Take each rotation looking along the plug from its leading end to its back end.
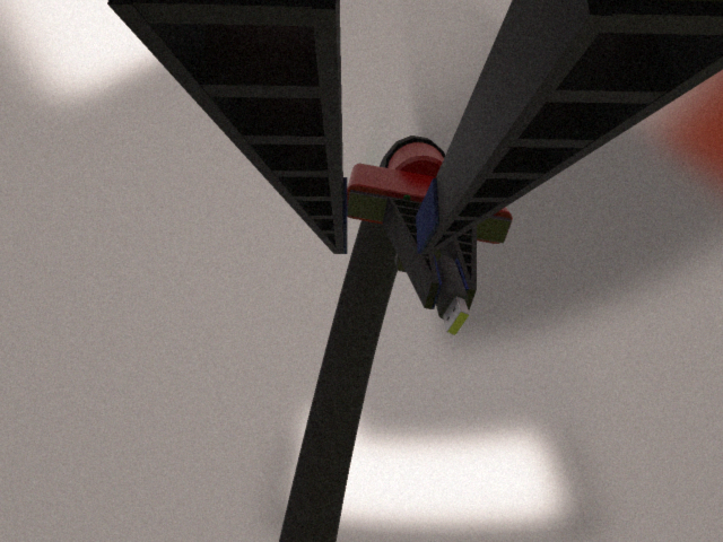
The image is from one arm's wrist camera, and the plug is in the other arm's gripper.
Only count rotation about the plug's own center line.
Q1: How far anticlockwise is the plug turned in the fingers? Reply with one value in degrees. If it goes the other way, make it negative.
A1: -14.1
